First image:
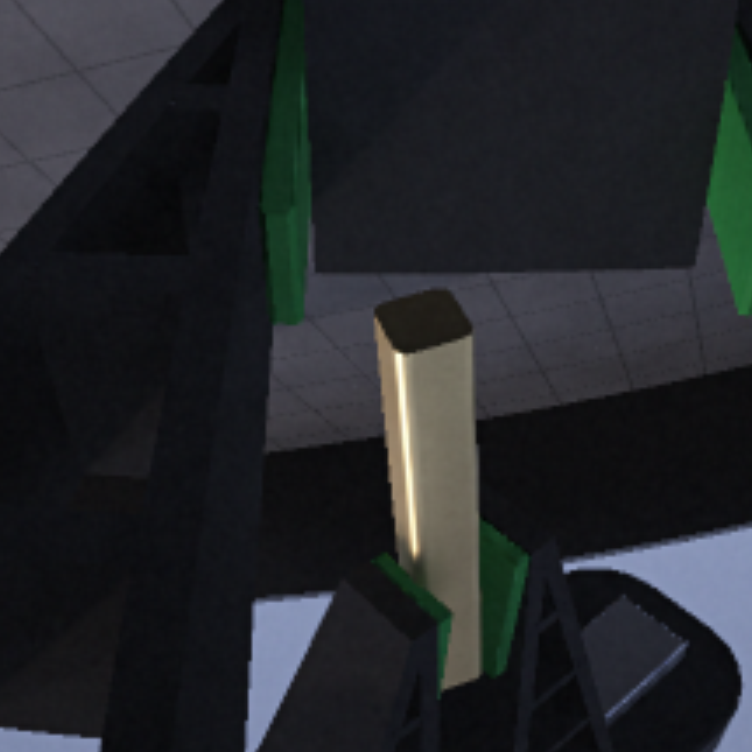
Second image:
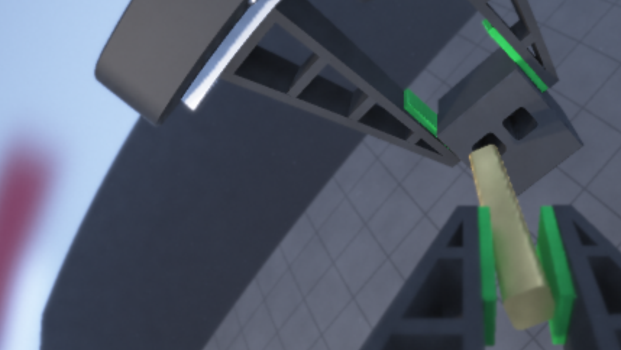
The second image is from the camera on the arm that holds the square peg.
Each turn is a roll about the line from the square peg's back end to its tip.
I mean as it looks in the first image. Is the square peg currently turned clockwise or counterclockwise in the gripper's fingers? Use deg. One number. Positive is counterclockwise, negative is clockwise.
-22

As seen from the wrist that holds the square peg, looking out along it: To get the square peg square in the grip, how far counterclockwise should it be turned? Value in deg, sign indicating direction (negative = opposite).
-22

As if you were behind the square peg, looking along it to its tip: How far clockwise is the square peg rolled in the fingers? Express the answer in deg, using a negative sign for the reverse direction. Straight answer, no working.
-22
